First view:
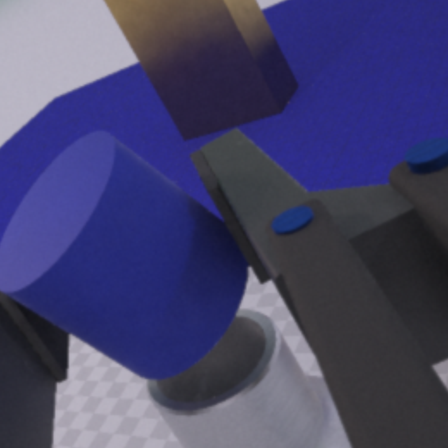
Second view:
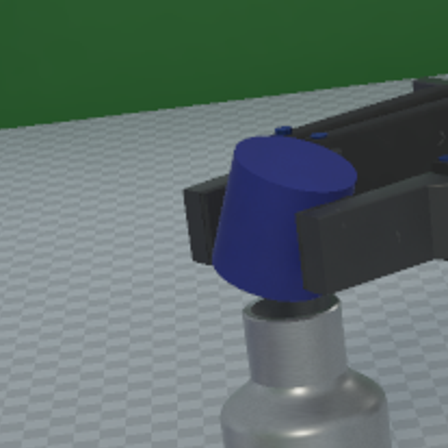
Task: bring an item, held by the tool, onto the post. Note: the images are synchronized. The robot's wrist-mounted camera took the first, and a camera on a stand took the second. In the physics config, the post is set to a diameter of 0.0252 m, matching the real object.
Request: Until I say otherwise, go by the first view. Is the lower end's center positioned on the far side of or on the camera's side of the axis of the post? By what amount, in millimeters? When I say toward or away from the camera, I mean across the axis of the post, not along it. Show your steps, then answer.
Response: The first view: lower end at (181, 299), post at (209, 356)
The second view: lower end at (271, 272), post at (291, 304)
Let g be the gap along the axis, d the offset away from the first view's camera, and s the offset to the right in the first view
s ≈ 1.3 mm
In the first view it looks 10.5 mm out along the axis: 0.82 g + 0.57 d = 10.5
In the second view it looks 8.6 mm out along the axis: 0.95 g - 0.22 d + 0.21 s = 8.6
Solving: g = 9.8 mm, d = 4.4 mm
Answer: 4.4 mm to the far side

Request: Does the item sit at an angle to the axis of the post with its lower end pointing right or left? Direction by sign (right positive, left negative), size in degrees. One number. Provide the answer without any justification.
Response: 20
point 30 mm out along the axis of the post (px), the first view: (122, 219)
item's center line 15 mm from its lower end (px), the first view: (118, 255)
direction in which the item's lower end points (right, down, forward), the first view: [0.77, 0.54, 0.32]
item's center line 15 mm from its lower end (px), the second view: (283, 217)
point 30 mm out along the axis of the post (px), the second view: (277, 188)
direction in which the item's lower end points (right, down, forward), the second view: [-0.22, 0.80, 0.56]
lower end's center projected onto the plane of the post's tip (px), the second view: (275, 309)
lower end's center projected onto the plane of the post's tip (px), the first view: (207, 340)
